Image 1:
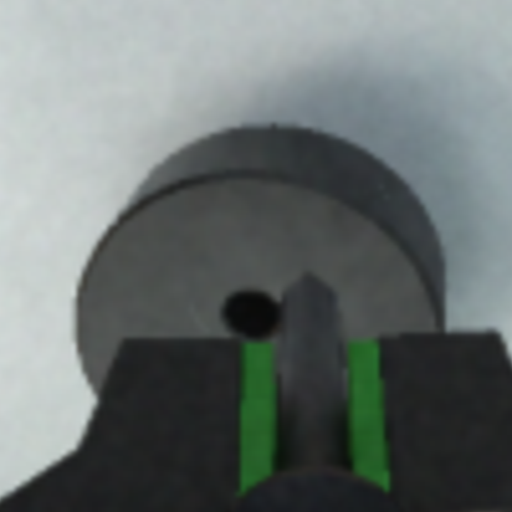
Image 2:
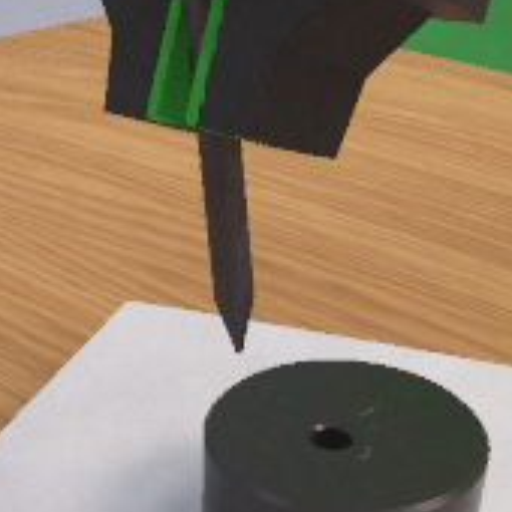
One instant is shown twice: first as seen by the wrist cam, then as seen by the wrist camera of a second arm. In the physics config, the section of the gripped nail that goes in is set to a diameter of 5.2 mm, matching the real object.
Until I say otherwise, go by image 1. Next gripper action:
Tilt the gripped nail's tail end 5° left and 4° away from the camera, pivoting on its tip. Move the gripped nail 4 mm left and 12 mm away from the camera. Then guide it straight in.
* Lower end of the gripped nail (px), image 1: (308, 275)
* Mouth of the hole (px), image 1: (251, 315)
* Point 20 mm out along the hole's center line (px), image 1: (220, 400)
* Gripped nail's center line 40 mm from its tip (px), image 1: (314, 478)
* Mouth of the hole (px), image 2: (331, 436)
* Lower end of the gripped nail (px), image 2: (239, 353)
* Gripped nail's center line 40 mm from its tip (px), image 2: (210, 44)
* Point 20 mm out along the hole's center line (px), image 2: (341, 305)
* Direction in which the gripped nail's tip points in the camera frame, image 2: [0.10, 0.88, 0.45]
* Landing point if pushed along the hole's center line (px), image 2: (237, 440)
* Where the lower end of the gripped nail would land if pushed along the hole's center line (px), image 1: (322, 227)
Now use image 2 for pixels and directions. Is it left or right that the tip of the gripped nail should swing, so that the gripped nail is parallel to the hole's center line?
Left
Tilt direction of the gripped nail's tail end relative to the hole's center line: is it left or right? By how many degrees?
Left, 6°
